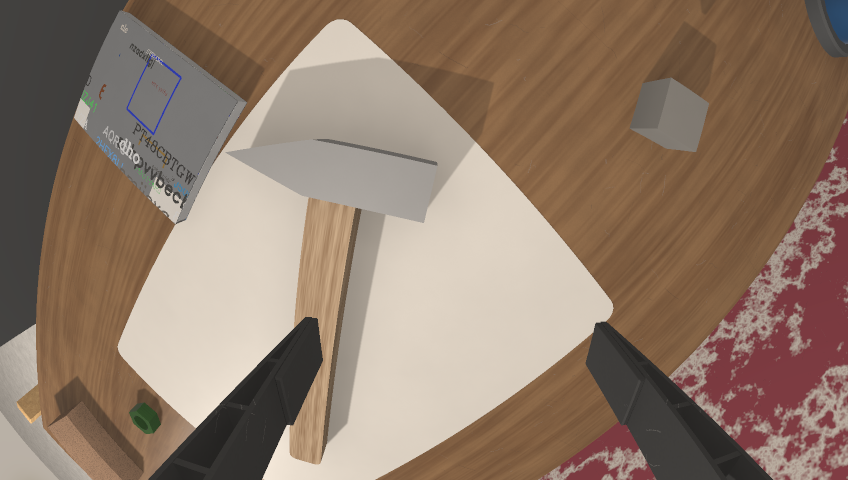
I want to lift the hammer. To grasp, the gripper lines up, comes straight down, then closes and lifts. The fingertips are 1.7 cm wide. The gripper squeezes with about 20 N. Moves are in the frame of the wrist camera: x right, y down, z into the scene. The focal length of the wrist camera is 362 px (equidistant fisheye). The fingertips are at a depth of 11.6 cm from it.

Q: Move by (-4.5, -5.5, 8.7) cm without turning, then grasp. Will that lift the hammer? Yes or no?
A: Yes

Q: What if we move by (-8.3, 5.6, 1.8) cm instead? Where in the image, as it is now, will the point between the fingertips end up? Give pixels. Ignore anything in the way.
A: (264, 442)

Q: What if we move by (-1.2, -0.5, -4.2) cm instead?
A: (420, 378)
